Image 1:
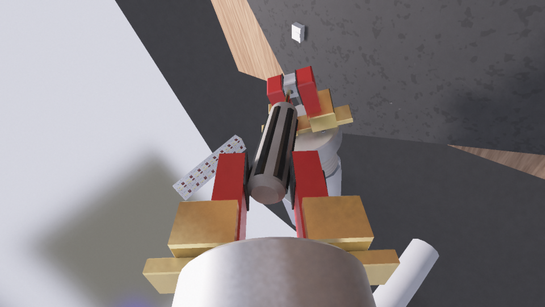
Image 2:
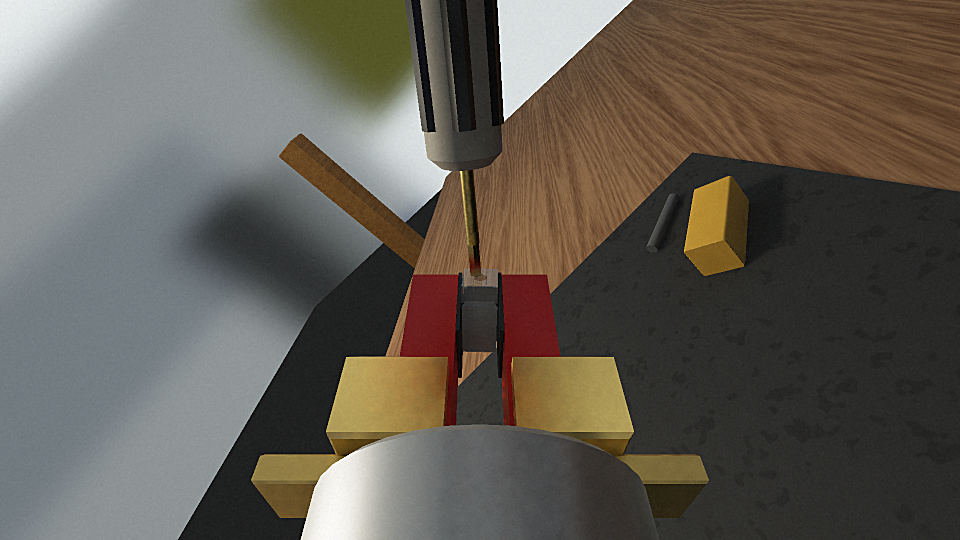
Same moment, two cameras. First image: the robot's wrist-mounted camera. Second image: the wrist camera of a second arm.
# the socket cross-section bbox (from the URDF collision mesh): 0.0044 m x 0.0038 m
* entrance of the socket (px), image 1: (290, 92)
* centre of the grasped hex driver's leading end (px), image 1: (289, 91)
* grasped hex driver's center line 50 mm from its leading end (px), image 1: (281, 125)
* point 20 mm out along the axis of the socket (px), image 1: (290, 104)
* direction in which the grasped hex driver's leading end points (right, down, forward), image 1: [0.16, -0.64, 0.75]
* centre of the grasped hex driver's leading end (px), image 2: (476, 274)
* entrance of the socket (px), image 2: (480, 277)
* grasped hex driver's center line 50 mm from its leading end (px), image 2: (459, 92)
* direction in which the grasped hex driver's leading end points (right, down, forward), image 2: [0.08, 0.90, 0.43]
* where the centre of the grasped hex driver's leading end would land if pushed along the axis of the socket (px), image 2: (476, 275)
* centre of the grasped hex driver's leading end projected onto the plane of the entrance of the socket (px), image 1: (289, 91)
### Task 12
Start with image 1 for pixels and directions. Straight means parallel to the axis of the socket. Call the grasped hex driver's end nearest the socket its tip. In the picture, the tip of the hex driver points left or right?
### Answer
right
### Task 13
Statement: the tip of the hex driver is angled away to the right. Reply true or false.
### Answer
true
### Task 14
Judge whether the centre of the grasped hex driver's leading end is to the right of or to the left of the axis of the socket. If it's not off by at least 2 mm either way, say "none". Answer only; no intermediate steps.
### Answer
none
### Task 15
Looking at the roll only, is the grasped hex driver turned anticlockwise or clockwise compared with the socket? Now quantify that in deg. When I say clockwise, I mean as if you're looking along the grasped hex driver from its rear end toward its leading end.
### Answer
Hard to tell from this view: somewhere between 21° clockwise and 13° anticlockwise. A closer look or another angle would help.
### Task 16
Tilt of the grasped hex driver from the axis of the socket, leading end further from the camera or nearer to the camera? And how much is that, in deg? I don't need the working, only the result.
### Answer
further, 1°
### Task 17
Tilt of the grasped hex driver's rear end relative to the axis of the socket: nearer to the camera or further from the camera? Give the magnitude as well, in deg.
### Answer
nearer, 1°
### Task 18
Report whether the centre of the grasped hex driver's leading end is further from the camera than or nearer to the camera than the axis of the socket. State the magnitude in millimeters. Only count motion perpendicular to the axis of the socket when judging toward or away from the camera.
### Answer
nearer, 0.8 mm
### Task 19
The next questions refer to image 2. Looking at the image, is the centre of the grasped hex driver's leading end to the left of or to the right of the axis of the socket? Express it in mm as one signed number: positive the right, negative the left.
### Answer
-1.2
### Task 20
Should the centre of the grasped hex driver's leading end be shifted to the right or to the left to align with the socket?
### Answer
right
